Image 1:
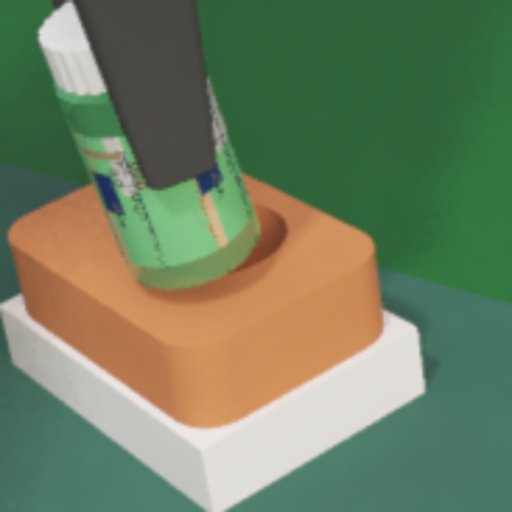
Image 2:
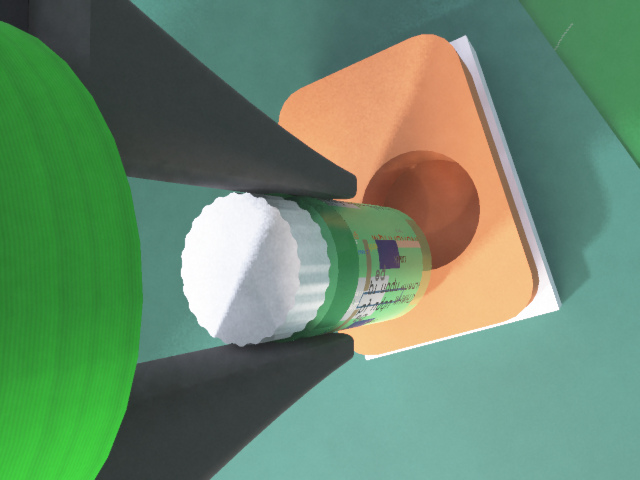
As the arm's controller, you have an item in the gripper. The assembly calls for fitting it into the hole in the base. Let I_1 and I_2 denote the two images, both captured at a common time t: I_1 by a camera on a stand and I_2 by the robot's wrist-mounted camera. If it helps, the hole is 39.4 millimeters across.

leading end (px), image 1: (195, 251)
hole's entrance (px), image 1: (215, 238)
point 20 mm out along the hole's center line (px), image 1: (204, 173)
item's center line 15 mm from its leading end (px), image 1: (177, 205)
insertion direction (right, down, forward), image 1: [0.18, 0.88, 0.45]
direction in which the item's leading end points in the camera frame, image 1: [0.32, 0.82, 0.47]
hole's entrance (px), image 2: (418, 210)
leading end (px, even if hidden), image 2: (380, 263)
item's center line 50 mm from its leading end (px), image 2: (291, 266)
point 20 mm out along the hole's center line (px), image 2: (401, 207)
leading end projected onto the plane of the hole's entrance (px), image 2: (388, 262)
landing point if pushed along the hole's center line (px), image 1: (199, 277)

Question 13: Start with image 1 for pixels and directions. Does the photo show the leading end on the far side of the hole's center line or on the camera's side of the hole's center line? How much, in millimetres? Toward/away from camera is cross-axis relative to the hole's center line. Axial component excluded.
camera's side, 19.0 mm

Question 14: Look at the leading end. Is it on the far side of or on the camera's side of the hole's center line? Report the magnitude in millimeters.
camera's side, 19.0 mm

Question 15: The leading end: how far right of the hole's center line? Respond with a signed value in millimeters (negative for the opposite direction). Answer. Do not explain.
-6.0

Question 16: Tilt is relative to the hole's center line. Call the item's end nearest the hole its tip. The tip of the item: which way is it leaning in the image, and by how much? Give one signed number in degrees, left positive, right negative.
-8.7°

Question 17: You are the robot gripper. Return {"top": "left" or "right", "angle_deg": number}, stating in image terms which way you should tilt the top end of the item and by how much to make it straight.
{"top": "right", "angle_deg": 8.7}
